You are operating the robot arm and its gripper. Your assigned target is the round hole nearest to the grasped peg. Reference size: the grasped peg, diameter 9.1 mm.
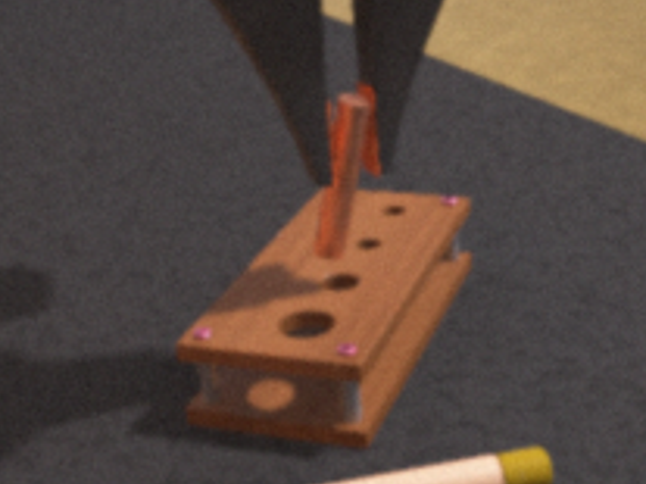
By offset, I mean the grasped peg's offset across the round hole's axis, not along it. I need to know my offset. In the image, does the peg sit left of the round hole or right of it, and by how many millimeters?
Left of it, 3 mm
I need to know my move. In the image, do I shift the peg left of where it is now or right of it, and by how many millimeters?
Right of it, 3 mm
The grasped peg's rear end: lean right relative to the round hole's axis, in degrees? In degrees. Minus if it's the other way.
13
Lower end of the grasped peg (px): [328, 252]
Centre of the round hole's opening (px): [339, 281]
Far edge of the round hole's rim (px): [338, 272]
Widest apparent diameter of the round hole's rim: 40 px
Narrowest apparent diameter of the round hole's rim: 17 px
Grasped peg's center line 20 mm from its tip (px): [339, 188]
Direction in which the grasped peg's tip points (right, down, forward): [-0.17, 0.88, 0.45]
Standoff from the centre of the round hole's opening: 10 mm
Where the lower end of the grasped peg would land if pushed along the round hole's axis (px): [331, 285]
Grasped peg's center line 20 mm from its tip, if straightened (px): [322, 188]
